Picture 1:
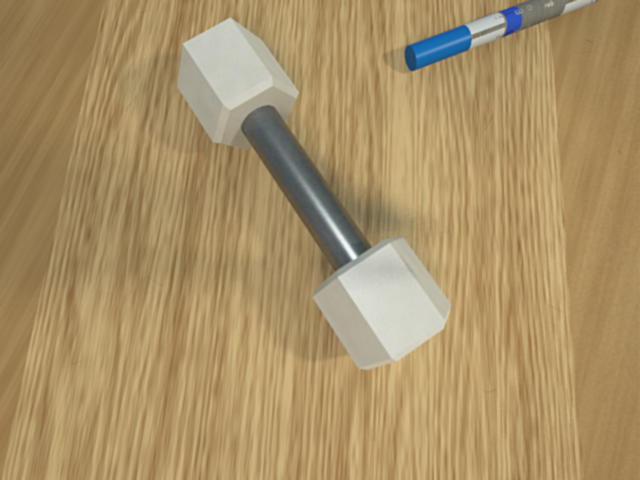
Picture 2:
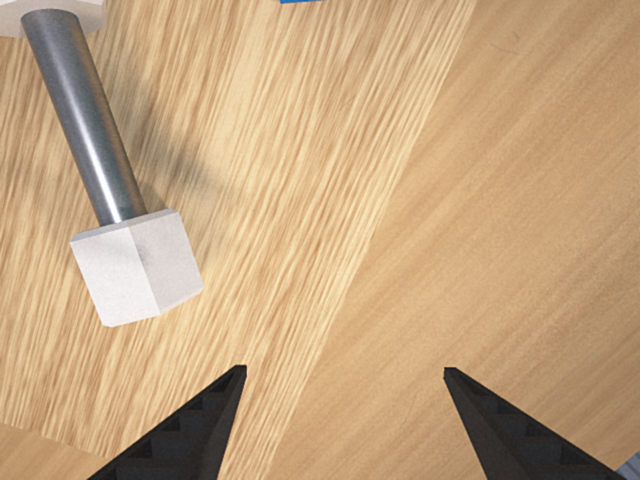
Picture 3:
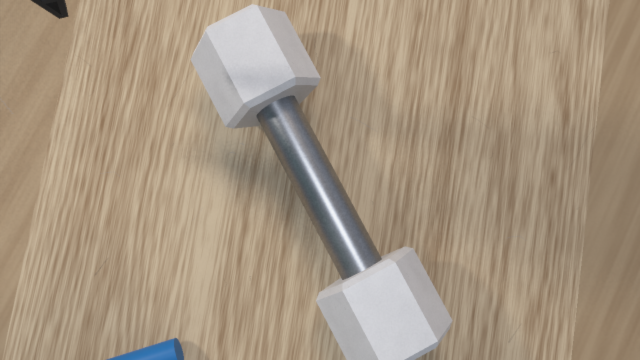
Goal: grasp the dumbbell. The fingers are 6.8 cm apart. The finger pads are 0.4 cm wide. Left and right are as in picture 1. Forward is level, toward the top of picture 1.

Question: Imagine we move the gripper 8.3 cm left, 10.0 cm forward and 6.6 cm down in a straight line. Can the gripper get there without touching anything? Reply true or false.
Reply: true
